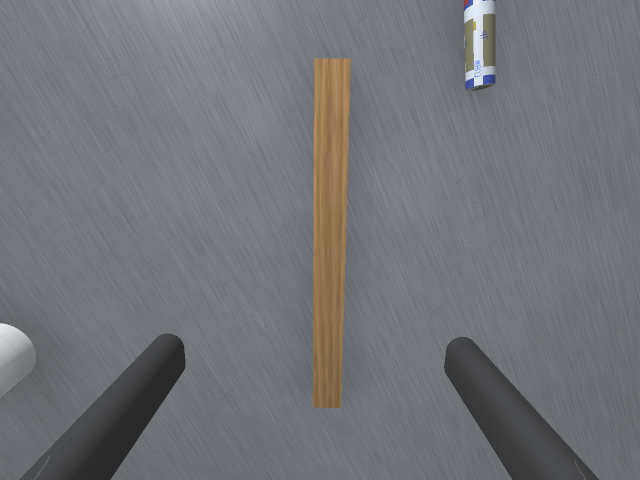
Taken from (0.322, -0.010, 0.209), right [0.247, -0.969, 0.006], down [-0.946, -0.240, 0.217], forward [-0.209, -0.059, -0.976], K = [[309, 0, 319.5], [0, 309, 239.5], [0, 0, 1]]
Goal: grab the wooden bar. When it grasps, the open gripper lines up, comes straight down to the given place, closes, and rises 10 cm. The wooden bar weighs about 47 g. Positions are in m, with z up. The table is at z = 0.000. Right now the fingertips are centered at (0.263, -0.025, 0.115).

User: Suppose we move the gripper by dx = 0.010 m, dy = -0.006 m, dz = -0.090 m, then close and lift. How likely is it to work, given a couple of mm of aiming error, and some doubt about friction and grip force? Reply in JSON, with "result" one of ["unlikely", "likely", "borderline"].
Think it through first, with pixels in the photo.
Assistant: Open fingertips: (258, 257) and (401, 259)
Their height above the table: 0.025 m
Way in: clear.
Between the pads: nothing. They close 0.009 m short of it.
Answer: {"result": "unlikely"}
